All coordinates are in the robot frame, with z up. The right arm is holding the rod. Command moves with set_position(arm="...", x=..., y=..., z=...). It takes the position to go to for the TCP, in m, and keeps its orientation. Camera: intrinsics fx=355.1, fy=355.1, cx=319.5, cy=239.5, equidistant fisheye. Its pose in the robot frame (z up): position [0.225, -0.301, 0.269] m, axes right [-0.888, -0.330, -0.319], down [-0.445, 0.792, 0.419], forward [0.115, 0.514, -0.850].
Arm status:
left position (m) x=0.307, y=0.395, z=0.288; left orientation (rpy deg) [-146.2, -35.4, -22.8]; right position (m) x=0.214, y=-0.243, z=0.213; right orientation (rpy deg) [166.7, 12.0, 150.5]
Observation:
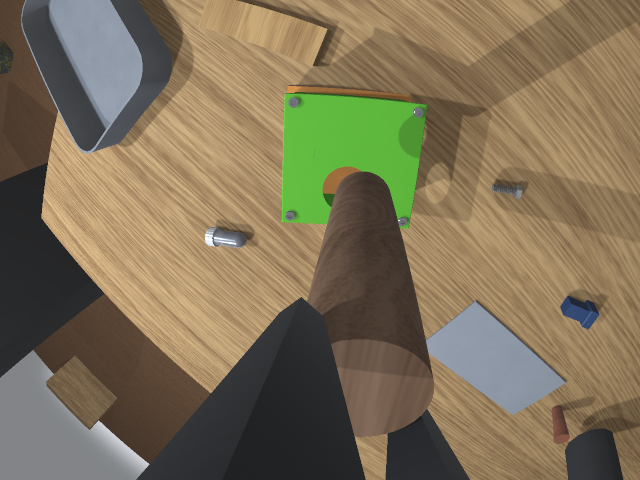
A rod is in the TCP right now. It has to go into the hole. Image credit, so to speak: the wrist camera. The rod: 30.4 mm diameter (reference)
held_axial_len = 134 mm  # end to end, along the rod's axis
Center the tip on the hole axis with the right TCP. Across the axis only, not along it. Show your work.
Now at x=0.214, y=-0.243, z=0.213
Move by x=0.003, y=0.009, z=0.002
x: 0.214 + 0.003 = 0.217
y: -0.243 + 0.009 = -0.234
z: 0.213 + 0.002 = 0.215
Answer: set_position(arm="right", x=0.217, y=-0.234, z=0.215)
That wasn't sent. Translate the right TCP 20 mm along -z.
set_position(arm="right", x=0.214, y=-0.243, z=0.193)
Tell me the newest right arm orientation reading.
[166.7, 12.0, 150.5]
